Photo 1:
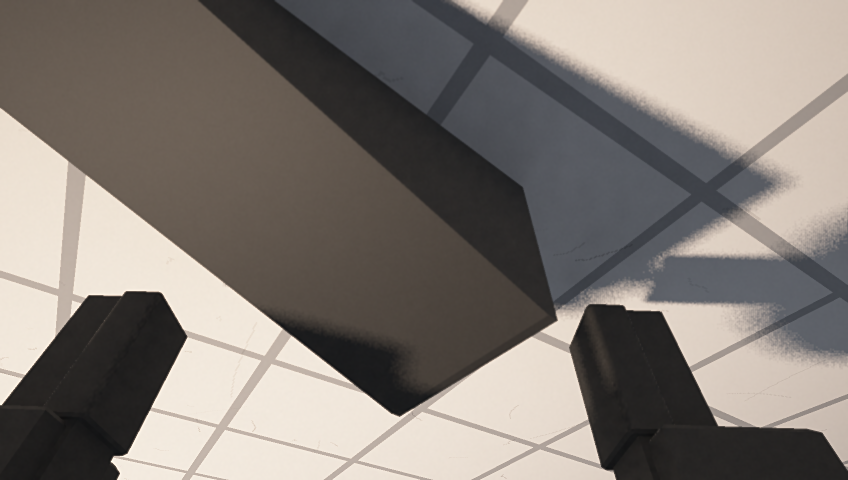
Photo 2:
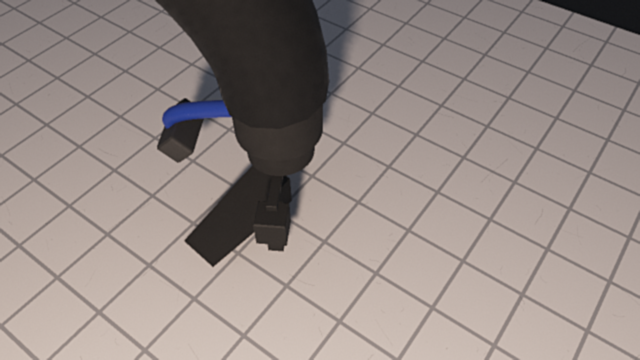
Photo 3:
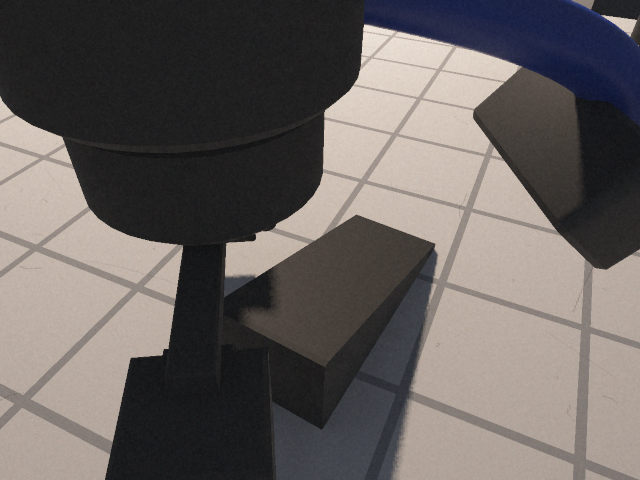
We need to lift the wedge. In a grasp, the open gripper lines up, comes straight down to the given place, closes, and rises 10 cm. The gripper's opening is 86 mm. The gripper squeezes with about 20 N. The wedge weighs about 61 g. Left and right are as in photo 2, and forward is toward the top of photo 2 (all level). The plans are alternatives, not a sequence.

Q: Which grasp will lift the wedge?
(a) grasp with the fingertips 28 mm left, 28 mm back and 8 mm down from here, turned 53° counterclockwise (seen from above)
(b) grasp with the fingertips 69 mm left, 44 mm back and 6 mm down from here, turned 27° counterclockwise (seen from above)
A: (a)
